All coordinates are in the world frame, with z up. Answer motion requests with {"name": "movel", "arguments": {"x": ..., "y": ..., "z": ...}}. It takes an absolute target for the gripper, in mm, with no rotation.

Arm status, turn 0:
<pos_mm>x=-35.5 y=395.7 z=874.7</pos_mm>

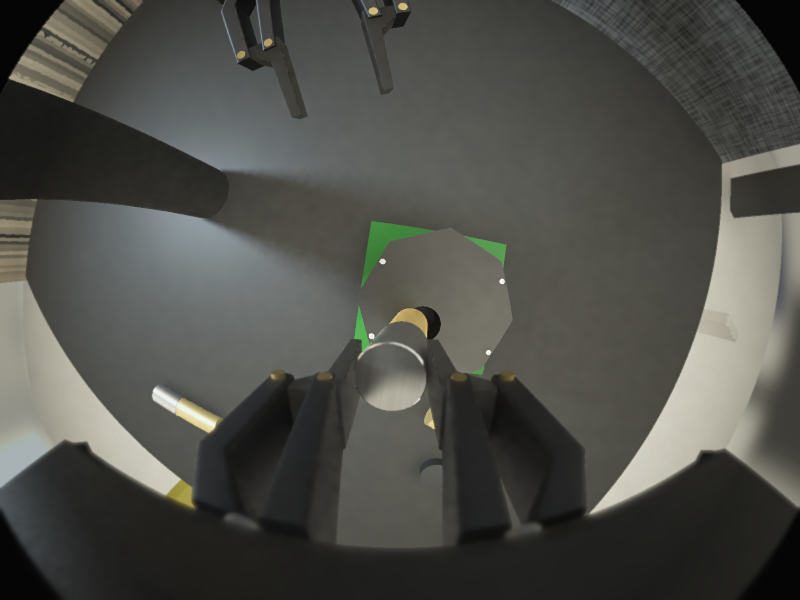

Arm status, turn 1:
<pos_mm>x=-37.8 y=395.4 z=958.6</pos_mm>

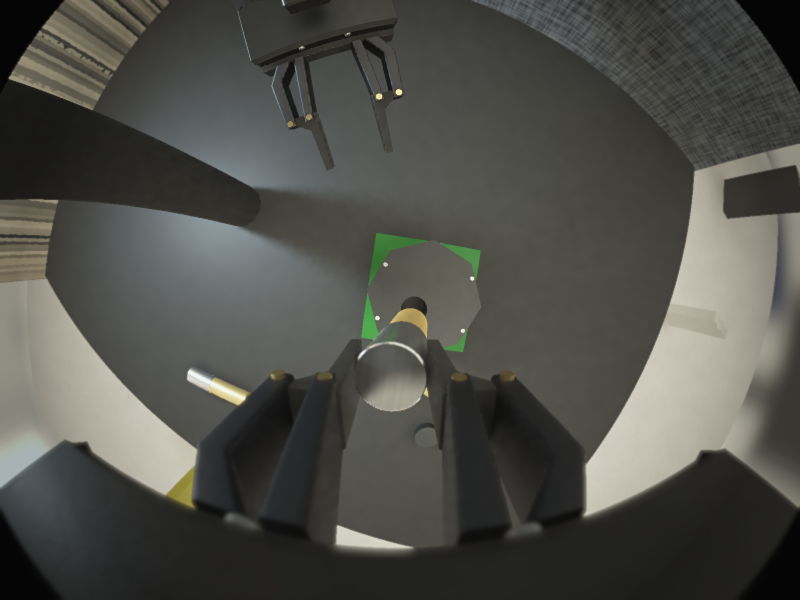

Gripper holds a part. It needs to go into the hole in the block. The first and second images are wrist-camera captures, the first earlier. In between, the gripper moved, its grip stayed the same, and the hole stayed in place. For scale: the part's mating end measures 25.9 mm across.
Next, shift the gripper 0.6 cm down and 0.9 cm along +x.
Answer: {"name": "movel", "arguments": {"x": -28.8, "y": 395.4, "z": 952.6}}

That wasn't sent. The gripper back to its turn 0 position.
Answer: {"name": "movel", "arguments": {"x": -35.5, "y": 395.7, "z": 874.7}}
